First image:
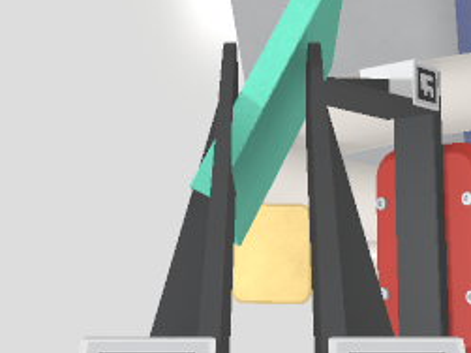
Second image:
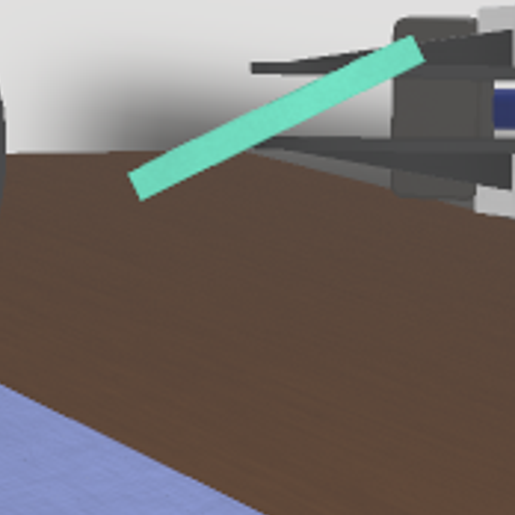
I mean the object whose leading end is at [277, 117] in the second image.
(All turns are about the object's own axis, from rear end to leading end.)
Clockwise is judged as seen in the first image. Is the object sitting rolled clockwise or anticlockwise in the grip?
Clockwise
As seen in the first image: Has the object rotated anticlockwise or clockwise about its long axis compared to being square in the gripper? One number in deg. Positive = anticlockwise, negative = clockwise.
-27.1
